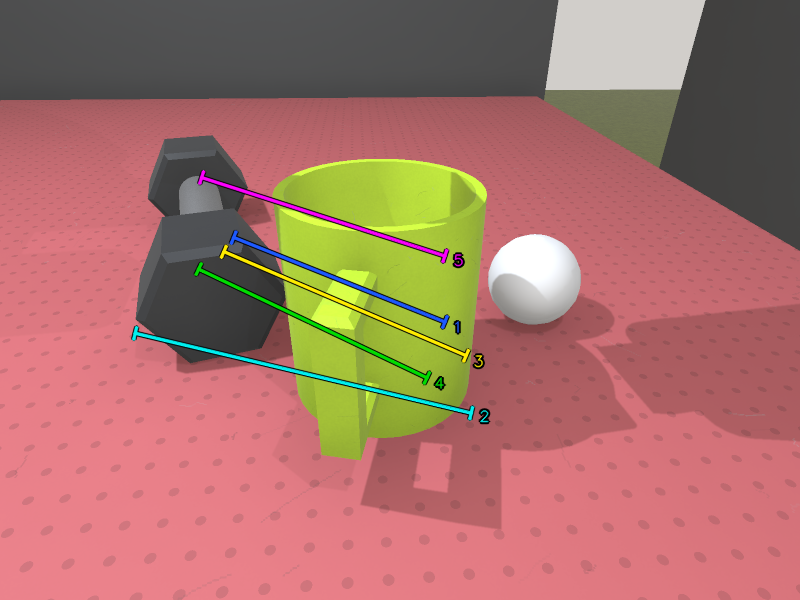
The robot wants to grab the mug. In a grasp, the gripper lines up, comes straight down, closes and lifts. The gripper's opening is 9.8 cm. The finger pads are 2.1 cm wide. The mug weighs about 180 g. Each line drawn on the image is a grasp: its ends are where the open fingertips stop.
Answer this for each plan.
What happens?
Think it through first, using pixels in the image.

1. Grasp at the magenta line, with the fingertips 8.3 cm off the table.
Open fingertips: [201, 177] and [444, 255]
Way in: clear.
Between the pads: nothing. They close 0.3 cm short of it.
Answer: The fingers miss it, and close on air.
